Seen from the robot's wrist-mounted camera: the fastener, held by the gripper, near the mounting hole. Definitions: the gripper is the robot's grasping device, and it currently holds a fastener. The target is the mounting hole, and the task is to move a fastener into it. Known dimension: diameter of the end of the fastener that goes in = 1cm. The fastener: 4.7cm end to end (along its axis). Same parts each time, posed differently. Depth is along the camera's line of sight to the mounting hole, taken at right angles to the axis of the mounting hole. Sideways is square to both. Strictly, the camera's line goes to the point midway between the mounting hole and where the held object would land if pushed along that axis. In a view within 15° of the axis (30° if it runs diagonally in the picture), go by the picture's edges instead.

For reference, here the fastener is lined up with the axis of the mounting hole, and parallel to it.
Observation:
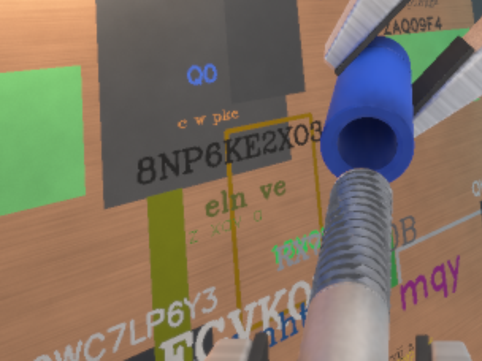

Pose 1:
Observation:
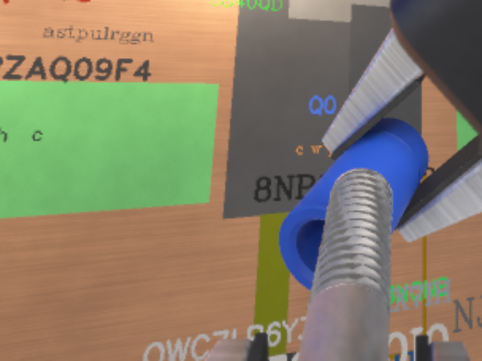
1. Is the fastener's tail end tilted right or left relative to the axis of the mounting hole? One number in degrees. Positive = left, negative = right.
-18
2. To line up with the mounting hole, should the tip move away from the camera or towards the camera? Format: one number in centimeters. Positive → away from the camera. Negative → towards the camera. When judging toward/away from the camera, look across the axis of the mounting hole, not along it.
1.60

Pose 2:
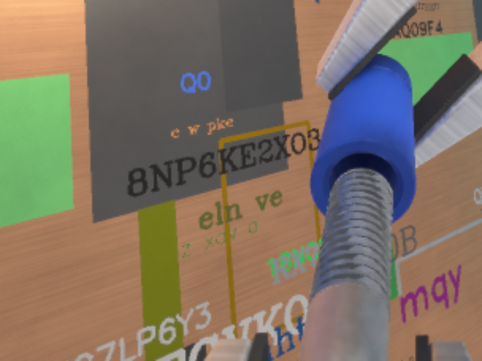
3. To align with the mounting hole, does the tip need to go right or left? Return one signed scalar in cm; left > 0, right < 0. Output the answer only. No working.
0.00
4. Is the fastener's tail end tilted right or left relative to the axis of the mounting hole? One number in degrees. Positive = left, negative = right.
0
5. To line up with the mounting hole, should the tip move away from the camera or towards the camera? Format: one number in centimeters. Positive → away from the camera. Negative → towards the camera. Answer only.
0.01

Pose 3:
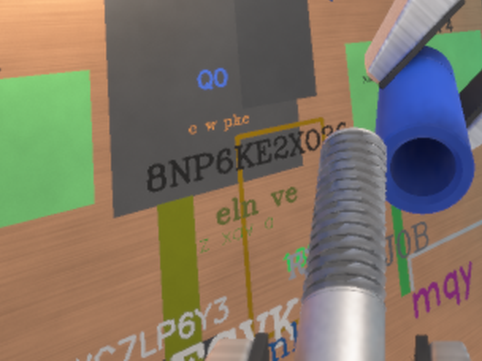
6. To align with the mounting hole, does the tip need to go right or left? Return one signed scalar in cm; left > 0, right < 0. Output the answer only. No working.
-1.11
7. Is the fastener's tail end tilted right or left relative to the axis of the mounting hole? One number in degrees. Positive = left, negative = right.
-2
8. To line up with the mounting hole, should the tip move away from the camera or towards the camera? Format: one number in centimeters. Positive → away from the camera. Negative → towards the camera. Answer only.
0.82

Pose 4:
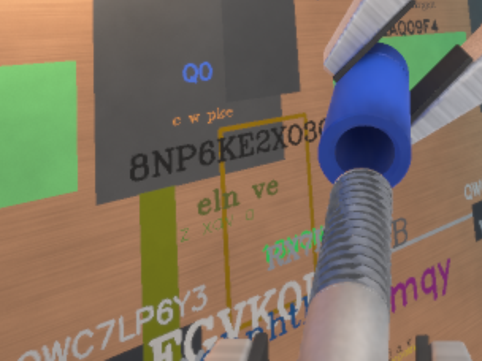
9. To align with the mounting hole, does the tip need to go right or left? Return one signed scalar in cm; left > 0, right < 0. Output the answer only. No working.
0.03
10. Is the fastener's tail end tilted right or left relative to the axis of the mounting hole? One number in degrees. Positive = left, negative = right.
0
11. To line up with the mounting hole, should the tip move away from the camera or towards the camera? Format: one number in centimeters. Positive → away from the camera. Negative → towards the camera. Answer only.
0.18

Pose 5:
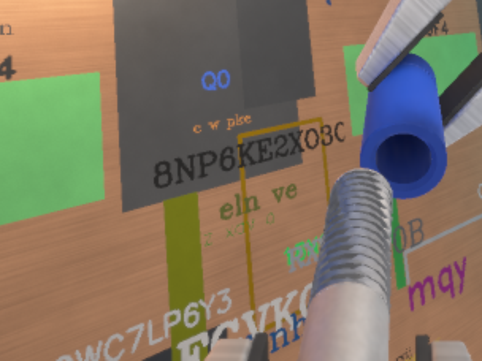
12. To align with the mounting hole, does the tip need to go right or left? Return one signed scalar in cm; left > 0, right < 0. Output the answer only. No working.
-0.70
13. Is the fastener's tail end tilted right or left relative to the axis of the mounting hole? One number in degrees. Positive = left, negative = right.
0
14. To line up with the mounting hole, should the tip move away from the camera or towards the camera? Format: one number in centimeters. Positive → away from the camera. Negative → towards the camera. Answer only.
0.65

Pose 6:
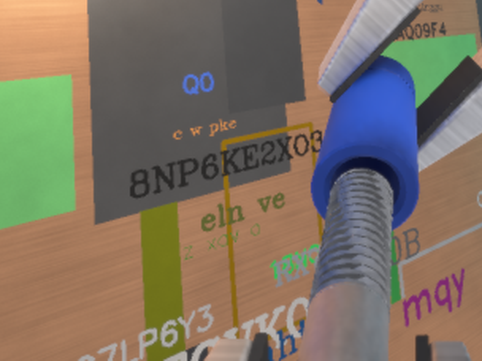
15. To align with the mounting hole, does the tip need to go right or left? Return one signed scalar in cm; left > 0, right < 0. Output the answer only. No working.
-0.04
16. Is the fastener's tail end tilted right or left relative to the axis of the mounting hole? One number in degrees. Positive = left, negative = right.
0
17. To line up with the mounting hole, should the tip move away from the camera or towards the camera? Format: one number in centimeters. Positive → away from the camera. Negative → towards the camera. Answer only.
-0.03

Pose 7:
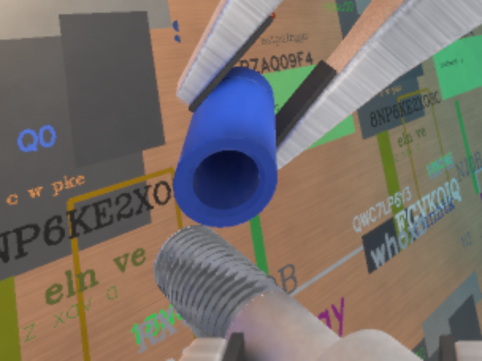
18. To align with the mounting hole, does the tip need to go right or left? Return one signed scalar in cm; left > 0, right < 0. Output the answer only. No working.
-0.41
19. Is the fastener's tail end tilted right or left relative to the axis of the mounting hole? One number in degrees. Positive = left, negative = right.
-26
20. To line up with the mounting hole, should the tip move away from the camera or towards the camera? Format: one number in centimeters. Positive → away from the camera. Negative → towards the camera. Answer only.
-0.38
